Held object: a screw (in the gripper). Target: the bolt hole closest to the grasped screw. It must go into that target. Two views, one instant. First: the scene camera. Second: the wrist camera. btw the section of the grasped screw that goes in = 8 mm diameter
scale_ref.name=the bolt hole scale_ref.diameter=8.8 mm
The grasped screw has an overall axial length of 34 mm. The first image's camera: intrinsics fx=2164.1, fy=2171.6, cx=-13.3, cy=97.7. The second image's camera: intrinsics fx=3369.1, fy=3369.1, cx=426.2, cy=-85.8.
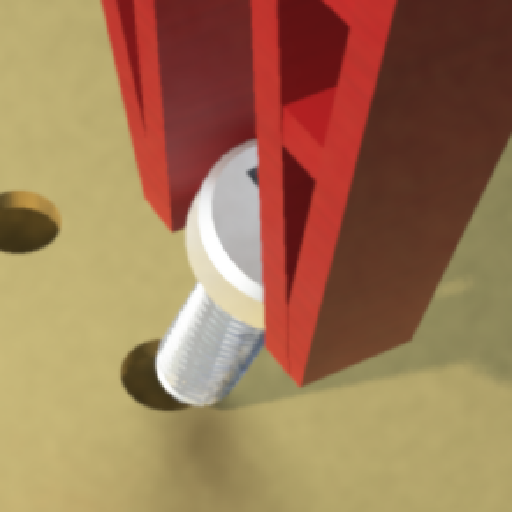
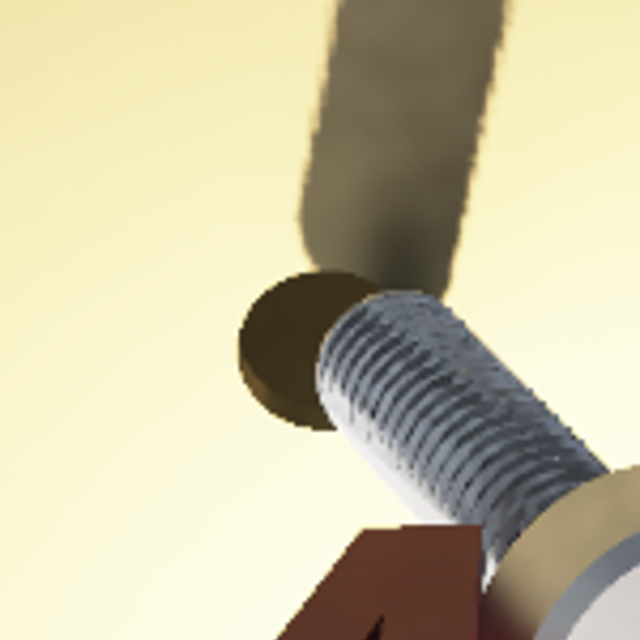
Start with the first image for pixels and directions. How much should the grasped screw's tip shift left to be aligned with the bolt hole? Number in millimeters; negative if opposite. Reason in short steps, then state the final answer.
Tip at (196, 366), bolt hole at (166, 374)
Gap along the axis ≈ 4.0 mm
Pushed straight in, it lands at (194, 393)
Its miss has a component of 28.8 px right
Scale that way ≈ 10.56 px/mm
Offset = 28.8 / 10.56 = 2.7 mm
Answer: 2.7

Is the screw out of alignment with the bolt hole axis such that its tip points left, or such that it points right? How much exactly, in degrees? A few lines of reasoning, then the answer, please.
Tip at (196, 366)
20 mm back along its center line: (249, 284)
If it were straight, that would be at (206, 220)
The difference has a component of 46.6 px right
At about 11.68 px/mm, that's 46.6 / 11.68 = 4.0 mm
Its back end leans asin(4.0 / 20) = 12° that way, so its tip points left
Answer: left, 12°

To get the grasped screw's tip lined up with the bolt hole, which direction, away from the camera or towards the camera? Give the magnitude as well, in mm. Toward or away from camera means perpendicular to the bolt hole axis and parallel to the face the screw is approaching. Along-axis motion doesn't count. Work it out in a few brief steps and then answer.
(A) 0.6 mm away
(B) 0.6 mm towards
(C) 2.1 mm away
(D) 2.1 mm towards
The first image: tip at (196, 366), bolt hole at (166, 374)
The second image: tip at (388, 361), bolt hole at (324, 351)
Let g be the gap along the axis, d the offset away from the first image's camera, and s the offset to the right in the first image
s ≈ 2.7 mm
In the first image it looks 0.9 mm out along the axis: 0.63 g + 0.78 d - 0.01 s = 0.9
In the second image it looks 0.5 mm out along the axis: 0.43 g - 0.44 d - 0.79 s = 0.5
Solving: g = 4.0 mm, d = -2.1 mm
Answer: C

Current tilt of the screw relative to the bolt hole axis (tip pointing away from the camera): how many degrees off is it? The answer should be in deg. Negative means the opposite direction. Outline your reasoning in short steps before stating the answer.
Tip at (196, 366)
20 mm back along its center line: (249, 284)
If it were straight, that would be at (206, 220)
The difference has a component of 50.8 px towards the camera
At about 8.66 px/mm, that's 50.8 / 8.66 = 5.9 mm
Its back end leans asin(5.9 / 20) = 17° that way, so its tip points away from the camera
Answer: 17
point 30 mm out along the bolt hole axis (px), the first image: (179, 153)
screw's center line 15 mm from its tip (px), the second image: (509, 492)
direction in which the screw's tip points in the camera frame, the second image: [-0.37, -0.27, 0.89]
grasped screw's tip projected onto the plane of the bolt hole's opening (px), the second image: (388, 326)

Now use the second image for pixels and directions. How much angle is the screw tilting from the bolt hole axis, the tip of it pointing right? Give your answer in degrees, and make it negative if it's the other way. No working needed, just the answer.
-21

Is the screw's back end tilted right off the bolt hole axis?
yes
